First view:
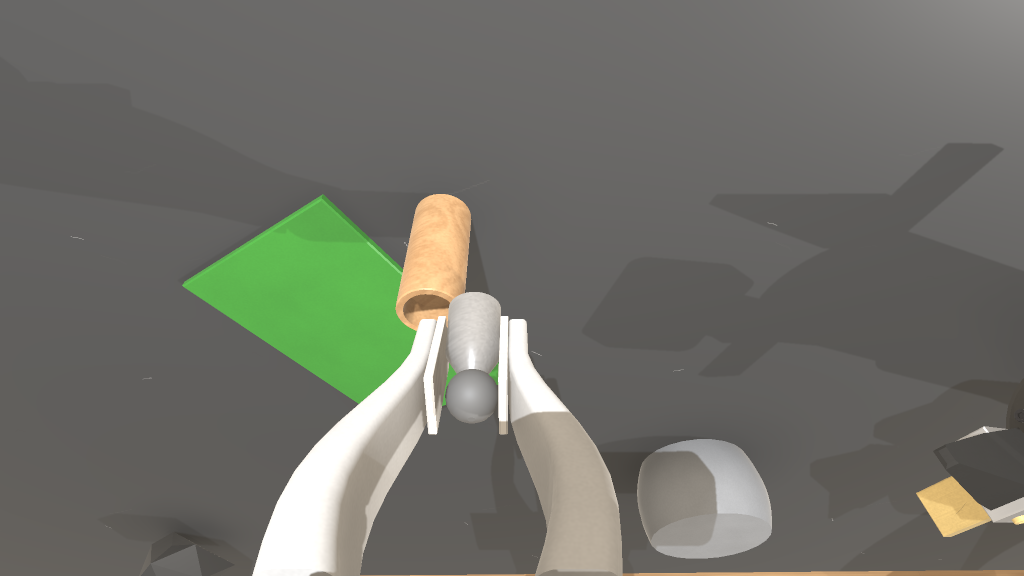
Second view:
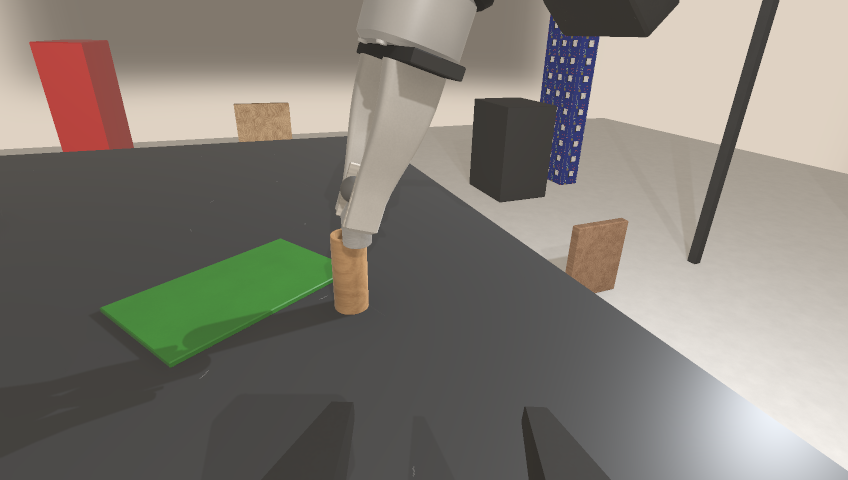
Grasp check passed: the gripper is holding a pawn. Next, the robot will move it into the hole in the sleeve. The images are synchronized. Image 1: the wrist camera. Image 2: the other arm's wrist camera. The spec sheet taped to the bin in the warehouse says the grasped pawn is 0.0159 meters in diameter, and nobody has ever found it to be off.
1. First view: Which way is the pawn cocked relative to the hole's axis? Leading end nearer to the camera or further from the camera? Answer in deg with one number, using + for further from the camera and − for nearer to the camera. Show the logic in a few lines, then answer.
If it were straight, the pawn would be seen about 47° from end-on
It's seen about 48° from end-on
Its back end leans 48 - 47 = 1° further from the camera, so its leading end points nearer to the camera
So: -1
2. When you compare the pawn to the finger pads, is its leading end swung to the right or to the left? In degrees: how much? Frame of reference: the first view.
Left, 1°
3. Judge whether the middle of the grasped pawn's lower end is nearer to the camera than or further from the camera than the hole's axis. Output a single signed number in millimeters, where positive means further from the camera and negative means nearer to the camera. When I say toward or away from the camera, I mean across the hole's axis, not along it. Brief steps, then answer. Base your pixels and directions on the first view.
The first view: leading end at x=475, y=308, hole at x=429, y=312
The second view: leading end at x=357, y=242, hole at x=348, y=234
Let g be the gap along the axis, d the offset away from the first view's camera, and s the offset to the right in the first view
s ≈ 13.7 mm
In the first view it looks -3.0 mm out along the axis: 0.74 g + 0.67 d - 0.04 s = -3.0
In the second view it looks 4.9 mm across the axis (right is positive): -1.0 d + 0.04 s = 4.9
Solving: g = 0.6 mm, d = -4.4 mm
So: -4.4
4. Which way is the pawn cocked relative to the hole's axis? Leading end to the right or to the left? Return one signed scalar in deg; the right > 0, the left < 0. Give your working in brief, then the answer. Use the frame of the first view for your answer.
Leading end at x=475, y=308
30 mm back along its center line: x=472, y=392
If it were straight, that would be at x=469, y=391
The difference has a component of 2.9 px to the right
At about 3.76 px/mm, that's 2.9 / 3.76 = 0.8 mm
Its back end leans asin(0.8 / 30) = 2° that way, so its leading end points to the left
So: -2
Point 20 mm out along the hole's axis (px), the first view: x=421, y=364
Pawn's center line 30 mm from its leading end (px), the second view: x=354, y=191
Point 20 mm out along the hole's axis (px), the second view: x=346, y=201
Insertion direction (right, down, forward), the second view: [-0.03, 0.91, 0.41]
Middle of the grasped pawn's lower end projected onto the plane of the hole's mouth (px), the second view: x=357, y=243
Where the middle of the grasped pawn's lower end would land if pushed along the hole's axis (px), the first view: x=475, y=307
